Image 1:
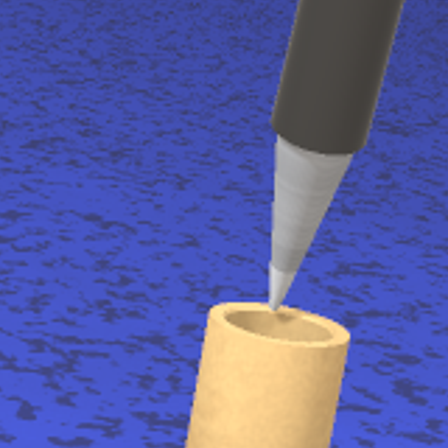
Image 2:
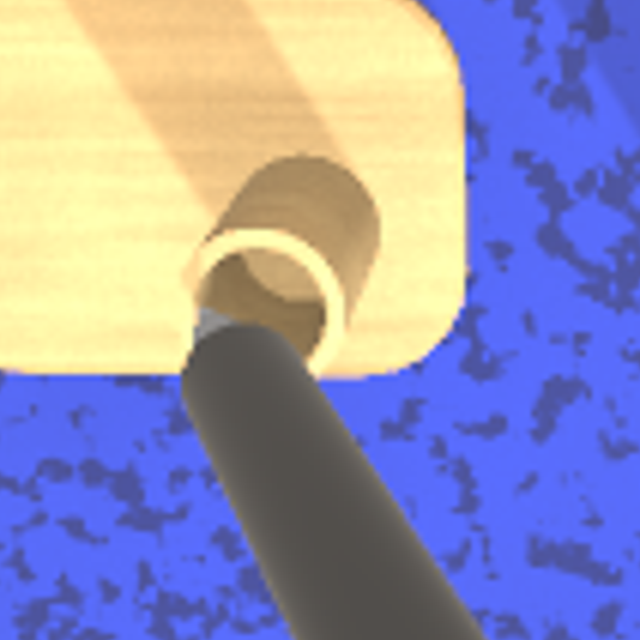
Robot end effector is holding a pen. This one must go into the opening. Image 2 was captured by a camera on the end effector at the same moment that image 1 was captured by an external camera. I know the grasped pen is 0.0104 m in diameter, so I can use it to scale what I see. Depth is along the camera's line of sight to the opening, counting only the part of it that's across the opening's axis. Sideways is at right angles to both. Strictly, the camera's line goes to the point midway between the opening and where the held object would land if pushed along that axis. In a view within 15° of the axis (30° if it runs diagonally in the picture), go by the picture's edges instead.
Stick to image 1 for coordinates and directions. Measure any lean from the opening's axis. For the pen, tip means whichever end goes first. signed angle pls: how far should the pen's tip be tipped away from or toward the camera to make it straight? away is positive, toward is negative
-17.7°

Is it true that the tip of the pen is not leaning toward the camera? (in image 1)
Yes

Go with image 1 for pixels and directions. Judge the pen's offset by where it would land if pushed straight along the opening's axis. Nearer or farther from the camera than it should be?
farther

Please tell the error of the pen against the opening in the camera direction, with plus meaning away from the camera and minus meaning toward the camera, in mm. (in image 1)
+5.1 mm

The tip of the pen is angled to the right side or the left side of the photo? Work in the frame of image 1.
It is angled to the left side.

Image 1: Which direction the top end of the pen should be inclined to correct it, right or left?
It should be inclined to the left.
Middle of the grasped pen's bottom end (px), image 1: (273, 308)
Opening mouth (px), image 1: (279, 323)
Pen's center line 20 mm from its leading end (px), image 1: (312, 153)
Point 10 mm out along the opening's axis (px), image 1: (295, 235)
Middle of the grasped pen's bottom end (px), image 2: (202, 311)
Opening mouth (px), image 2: (260, 312)
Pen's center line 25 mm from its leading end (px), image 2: (247, 391)
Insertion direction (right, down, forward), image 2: [0.00, -0.40, 0.92]
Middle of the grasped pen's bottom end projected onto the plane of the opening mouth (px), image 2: (203, 310)
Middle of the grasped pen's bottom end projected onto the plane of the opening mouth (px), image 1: (273, 310)

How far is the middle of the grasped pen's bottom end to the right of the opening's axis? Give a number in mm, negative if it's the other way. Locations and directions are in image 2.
-4.4

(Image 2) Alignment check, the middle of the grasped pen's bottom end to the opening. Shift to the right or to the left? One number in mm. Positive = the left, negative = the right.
-4.4
